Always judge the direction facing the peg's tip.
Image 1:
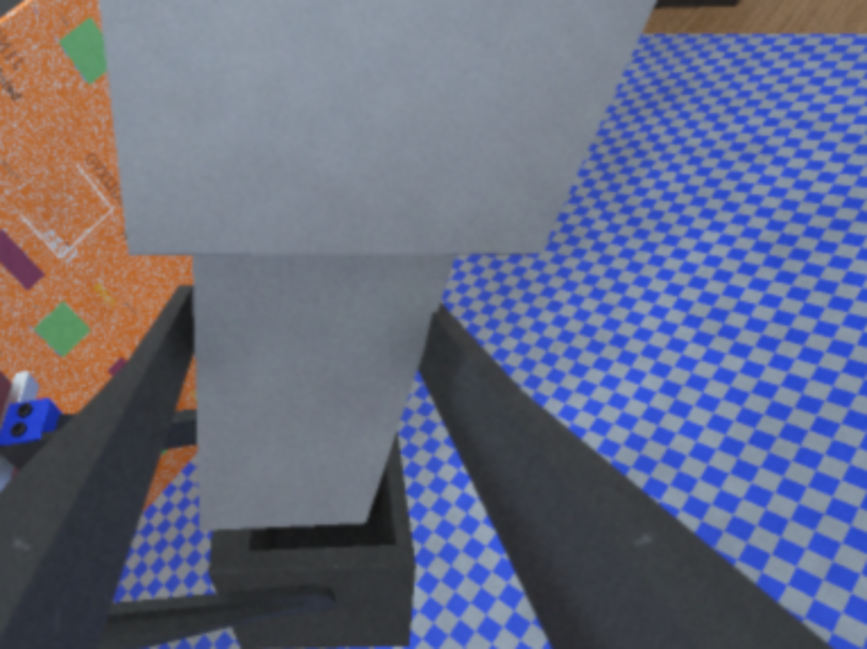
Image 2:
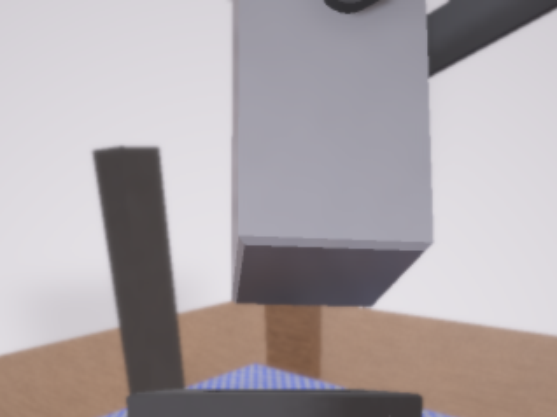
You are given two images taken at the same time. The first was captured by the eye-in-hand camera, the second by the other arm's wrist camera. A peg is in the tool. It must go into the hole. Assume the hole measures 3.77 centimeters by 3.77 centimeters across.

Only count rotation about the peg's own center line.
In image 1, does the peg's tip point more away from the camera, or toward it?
away
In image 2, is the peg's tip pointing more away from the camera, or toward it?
toward
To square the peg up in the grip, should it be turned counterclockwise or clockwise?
counterclockwise
